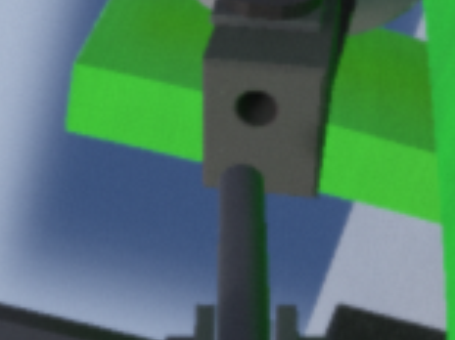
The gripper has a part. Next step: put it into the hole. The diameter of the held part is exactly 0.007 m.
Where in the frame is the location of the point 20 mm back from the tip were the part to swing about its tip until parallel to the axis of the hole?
(221, 261)
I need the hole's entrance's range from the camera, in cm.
17.9 cm
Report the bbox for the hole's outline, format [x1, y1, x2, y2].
[235, 91, 277, 127]
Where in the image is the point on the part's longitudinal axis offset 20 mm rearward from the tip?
(243, 262)
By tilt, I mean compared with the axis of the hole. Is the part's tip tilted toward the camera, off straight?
No.
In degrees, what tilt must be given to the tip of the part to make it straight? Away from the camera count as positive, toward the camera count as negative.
-2°
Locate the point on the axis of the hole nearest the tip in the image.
(234, 197)
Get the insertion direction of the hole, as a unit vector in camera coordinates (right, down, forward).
[0.18, -0.73, 0.67]
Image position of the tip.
(241, 180)
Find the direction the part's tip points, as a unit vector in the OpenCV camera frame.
[0.03, -0.73, 0.68]
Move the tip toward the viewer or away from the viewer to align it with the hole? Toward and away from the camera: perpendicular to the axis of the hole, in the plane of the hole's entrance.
away
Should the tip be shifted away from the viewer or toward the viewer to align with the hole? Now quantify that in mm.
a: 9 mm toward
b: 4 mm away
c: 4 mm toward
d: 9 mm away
b
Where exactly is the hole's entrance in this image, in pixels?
(256, 109)
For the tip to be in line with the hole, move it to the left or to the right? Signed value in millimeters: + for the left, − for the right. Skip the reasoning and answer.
0
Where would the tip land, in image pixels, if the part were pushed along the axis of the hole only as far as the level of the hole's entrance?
(263, 93)
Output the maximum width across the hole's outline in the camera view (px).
42
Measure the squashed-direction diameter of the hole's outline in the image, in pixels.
35
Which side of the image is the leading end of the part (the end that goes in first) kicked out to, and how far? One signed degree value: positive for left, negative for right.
8°
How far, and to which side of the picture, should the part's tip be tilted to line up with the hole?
8° to the right
